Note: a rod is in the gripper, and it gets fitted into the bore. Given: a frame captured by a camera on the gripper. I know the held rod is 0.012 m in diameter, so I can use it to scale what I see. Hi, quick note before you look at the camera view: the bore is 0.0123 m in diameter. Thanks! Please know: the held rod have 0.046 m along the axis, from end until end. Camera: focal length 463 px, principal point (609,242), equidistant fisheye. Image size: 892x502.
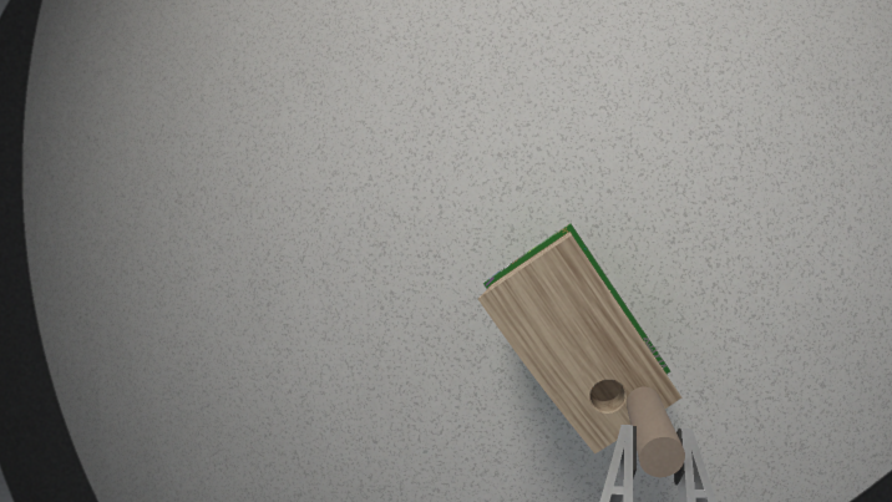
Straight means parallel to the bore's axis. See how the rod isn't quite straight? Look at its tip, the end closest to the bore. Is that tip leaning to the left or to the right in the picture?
Right
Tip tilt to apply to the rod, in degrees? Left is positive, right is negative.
+2°
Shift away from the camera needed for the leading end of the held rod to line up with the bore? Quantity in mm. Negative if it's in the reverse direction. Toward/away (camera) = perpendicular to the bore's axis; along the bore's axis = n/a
-6.2
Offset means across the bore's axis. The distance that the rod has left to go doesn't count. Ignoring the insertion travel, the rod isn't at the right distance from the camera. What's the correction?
Bring it closer to the camera.
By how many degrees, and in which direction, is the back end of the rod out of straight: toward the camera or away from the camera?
6°, toward the camera
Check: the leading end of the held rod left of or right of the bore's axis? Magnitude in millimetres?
10.8 mm right
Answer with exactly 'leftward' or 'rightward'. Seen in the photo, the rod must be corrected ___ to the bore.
leftward
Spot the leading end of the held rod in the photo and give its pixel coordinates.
(643,402)
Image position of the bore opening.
(607,396)
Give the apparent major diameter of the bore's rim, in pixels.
35
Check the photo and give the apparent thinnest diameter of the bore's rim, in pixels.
31
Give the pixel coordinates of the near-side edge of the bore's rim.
(602,381)
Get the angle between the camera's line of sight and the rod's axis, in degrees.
20
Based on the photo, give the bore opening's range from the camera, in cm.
16.5 cm
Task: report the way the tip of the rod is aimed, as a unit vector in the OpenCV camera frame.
[-0.04, 0.02, 1.00]
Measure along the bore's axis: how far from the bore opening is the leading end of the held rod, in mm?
1.8 mm
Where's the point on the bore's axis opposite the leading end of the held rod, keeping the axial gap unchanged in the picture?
(608,398)
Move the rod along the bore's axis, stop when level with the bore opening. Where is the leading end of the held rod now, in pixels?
(642,400)
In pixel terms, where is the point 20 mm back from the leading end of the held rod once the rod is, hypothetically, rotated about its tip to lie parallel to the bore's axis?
(654,427)
